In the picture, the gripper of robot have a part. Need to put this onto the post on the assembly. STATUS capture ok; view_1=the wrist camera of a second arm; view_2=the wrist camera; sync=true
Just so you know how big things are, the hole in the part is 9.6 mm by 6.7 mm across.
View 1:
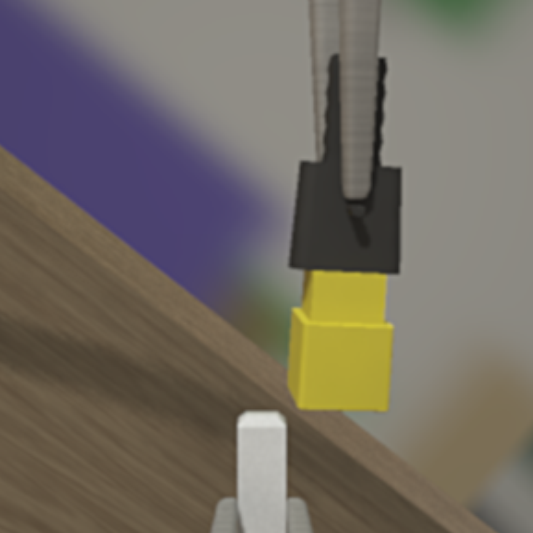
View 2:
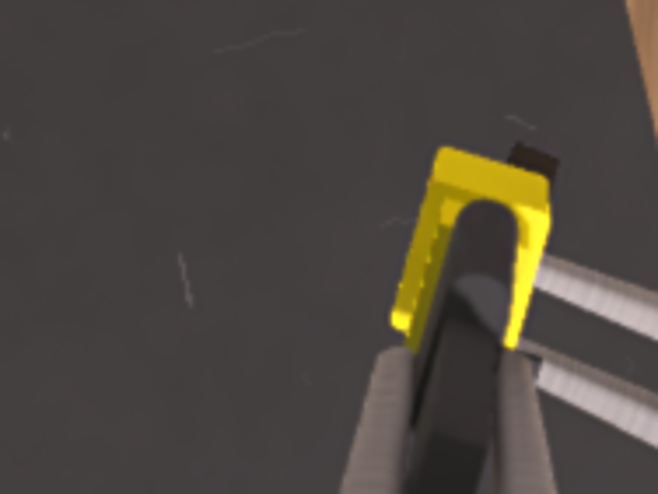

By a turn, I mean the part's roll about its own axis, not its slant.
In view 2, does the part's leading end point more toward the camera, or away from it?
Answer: away
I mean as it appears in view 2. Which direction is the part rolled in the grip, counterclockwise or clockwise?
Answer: clockwise
